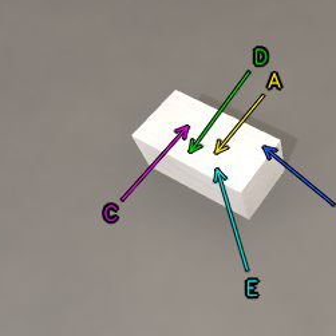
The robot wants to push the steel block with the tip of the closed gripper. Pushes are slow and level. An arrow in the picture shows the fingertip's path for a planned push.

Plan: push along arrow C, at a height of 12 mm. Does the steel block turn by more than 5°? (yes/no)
yes
